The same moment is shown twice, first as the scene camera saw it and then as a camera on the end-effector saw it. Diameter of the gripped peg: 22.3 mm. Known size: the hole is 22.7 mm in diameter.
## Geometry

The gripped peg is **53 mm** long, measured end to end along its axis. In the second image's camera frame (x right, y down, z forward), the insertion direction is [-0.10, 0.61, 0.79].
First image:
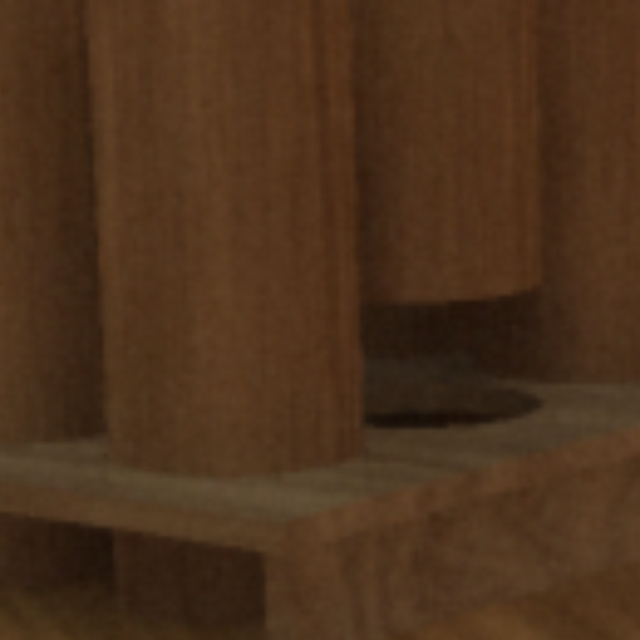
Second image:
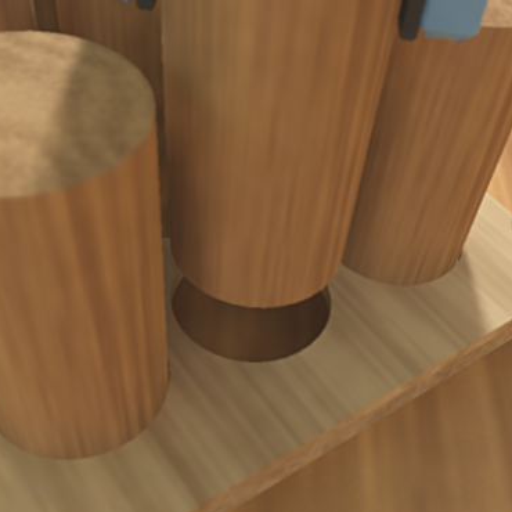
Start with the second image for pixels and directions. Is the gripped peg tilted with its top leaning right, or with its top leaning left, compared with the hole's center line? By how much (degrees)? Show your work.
Lower end at (257, 241)
30 mm back along its center line: (278, 20)
If it were straight, that would be at (278, 20)
The difference has a component of 0.6 px left
At about 10.37 px/mm, that's 0.6 / 10.37 = 0.1 mm
Its top leans asin(0.1 / 30) = 0° that way
Final answer: 0°
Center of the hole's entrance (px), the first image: (422, 405)
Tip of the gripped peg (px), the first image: (419, 283)
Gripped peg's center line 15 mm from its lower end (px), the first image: (414, 115)
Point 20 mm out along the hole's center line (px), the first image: (416, 184)
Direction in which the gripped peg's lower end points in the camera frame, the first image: [0.02, 0.94, 0.35]
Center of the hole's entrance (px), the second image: (251, 296)
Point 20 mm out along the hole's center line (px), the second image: (262, 188)
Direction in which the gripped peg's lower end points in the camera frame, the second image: [-0.09, 0.61, 0.79]
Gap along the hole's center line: 11.1 mm
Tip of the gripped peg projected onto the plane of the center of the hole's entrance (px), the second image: (251, 296)
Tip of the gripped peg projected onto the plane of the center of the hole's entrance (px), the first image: (422, 405)
